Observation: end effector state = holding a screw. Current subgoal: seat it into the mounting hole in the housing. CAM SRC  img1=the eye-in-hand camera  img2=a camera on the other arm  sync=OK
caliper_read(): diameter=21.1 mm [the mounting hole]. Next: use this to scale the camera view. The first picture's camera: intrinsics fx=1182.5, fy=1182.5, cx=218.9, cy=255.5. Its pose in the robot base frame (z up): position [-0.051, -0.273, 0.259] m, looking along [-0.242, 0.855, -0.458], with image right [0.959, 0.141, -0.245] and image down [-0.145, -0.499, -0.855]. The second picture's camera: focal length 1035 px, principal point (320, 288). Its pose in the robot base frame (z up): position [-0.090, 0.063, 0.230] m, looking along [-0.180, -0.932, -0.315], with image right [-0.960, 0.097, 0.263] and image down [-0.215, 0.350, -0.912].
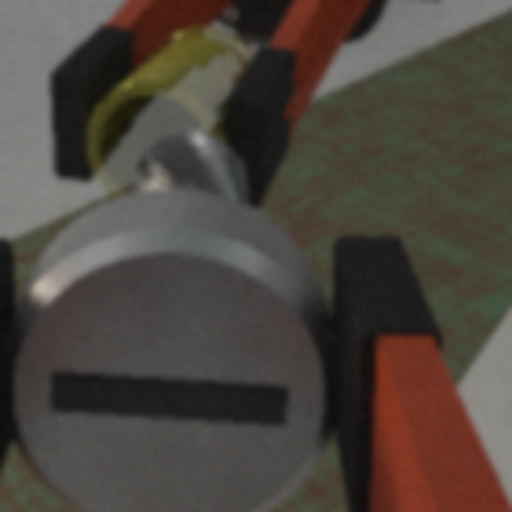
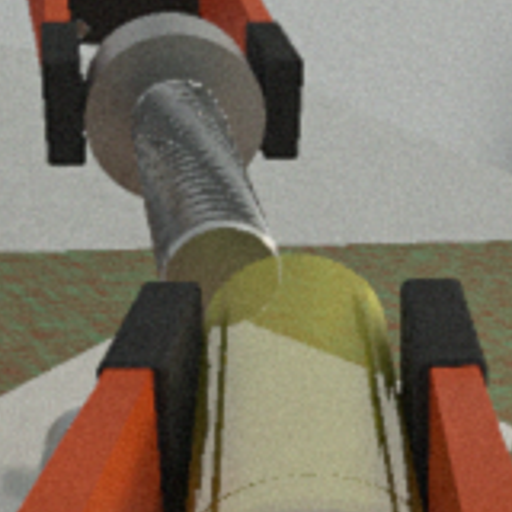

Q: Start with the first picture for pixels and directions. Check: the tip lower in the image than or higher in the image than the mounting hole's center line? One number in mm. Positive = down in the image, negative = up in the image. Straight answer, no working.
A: 1.1
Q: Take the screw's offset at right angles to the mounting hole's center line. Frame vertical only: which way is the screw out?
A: Toward the bottom
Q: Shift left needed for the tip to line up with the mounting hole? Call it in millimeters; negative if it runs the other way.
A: 10.8
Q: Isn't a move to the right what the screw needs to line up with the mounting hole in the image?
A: No
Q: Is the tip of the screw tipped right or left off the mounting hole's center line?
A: left
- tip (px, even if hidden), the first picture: (190, 183)
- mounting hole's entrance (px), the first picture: (152, 148)
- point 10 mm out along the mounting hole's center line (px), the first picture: (140, 163)
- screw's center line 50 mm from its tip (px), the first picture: (180, 288)
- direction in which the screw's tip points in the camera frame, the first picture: [0.00, -0.34, 0.94]
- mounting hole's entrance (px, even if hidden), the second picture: (294, 332)
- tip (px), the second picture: (222, 278)
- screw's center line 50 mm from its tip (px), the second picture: (185, 152)
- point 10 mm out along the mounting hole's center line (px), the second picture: (292, 297)
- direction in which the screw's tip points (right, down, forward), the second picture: [0.22, 0.51, -0.83]
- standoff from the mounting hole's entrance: 17.2 mm
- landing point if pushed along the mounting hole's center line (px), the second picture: (218, 337)
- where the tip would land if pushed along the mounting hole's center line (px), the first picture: (208, 157)
